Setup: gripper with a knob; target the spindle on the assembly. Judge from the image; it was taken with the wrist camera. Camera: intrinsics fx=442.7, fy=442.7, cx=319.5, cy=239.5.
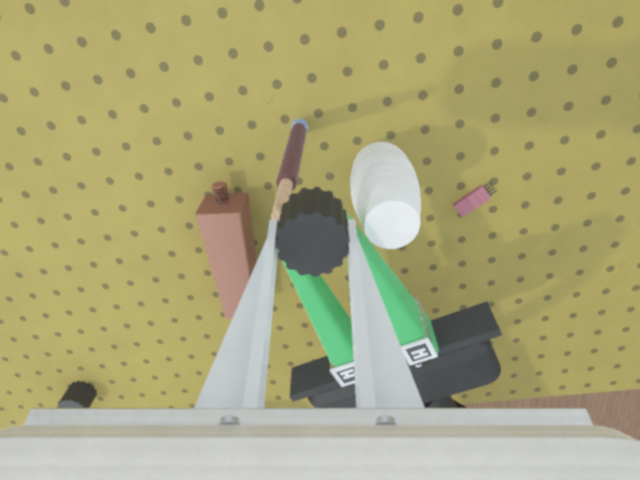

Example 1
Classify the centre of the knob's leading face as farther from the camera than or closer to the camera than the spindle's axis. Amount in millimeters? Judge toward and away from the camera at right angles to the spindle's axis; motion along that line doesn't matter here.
closer, 5.7 mm
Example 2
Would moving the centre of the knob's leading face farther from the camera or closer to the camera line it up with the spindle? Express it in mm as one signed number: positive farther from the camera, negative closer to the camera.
5.7
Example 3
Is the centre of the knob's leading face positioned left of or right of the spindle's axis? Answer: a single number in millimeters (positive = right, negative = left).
13.5
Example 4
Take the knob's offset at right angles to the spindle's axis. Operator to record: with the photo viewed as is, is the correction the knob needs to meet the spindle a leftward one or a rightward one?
Leftward
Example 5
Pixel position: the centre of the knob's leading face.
(313, 217)
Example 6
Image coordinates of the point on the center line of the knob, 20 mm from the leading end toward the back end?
(312, 243)
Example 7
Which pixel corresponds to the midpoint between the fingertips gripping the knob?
(312, 224)
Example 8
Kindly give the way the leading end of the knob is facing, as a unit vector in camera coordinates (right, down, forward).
[0.00, -0.49, 0.87]
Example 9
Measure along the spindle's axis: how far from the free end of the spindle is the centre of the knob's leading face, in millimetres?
6.0 mm
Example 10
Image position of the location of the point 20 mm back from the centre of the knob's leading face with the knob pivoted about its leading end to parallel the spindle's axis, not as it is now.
(310, 245)
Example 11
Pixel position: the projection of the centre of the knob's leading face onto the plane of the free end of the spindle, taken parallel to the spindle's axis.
(314, 210)
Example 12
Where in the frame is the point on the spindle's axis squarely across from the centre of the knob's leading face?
(276, 224)
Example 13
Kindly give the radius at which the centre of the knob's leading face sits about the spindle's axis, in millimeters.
14.6 mm
